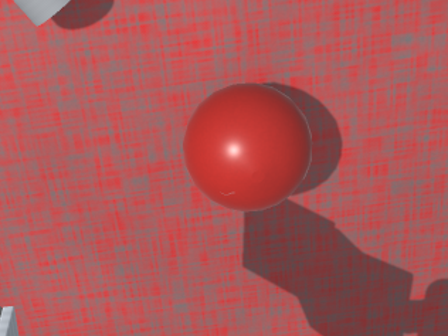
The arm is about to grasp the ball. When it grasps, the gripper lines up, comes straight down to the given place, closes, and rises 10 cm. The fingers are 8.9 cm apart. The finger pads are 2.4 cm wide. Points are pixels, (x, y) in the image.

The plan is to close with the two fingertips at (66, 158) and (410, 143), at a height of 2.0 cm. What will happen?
It's held firmly, and lifts cleanly.
